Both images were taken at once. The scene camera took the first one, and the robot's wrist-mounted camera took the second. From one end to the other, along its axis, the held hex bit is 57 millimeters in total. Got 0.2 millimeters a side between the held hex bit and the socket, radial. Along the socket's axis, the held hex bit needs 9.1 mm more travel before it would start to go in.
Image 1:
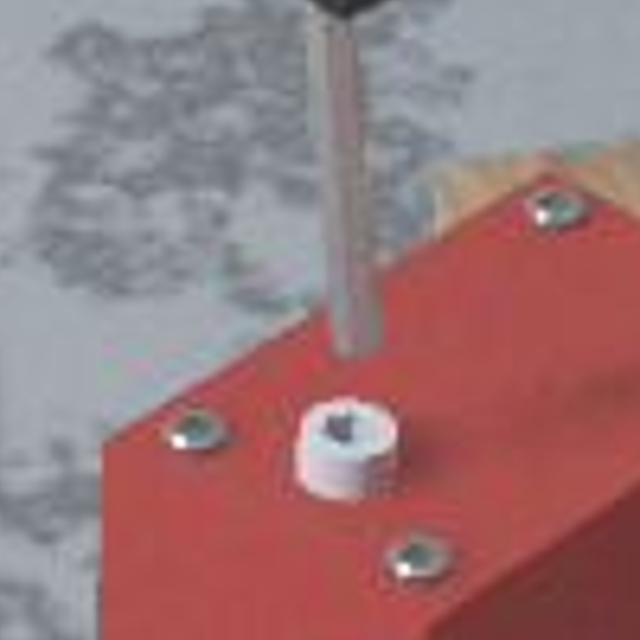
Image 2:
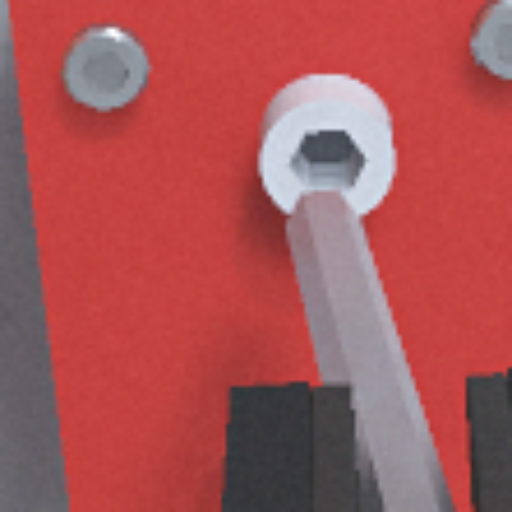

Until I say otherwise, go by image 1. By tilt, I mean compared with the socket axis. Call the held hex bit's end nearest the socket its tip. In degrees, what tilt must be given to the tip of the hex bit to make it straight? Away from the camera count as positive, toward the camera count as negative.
-2°
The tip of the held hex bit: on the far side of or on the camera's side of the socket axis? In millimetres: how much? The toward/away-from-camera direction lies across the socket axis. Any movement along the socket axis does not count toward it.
0.5 mm to the camera's side
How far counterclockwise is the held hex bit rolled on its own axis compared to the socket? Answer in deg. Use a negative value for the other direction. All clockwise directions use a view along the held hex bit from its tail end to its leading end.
0
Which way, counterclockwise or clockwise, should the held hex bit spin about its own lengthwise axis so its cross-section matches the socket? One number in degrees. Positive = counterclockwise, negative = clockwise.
0
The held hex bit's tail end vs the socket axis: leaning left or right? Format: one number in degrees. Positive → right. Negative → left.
-7
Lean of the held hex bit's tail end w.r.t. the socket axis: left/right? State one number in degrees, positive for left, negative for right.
7
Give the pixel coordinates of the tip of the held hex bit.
(357, 344)
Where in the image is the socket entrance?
(348, 429)
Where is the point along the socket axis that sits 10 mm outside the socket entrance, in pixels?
(354, 332)
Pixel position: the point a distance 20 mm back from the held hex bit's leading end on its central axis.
(340, 147)
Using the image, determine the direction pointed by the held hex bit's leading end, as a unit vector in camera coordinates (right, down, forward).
[0.04, 0.79, 0.62]
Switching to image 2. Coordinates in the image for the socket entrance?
(327, 162)
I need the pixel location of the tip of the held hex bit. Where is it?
(322, 220)
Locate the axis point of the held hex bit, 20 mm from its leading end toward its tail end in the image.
(356, 341)
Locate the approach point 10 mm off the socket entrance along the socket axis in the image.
(331, 229)
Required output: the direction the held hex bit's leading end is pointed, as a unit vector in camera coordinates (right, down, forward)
[-0.14, -0.27, 0.95]
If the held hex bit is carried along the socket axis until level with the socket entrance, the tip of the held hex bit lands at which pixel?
(319, 161)
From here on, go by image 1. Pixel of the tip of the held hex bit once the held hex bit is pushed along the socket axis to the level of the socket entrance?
(352, 432)
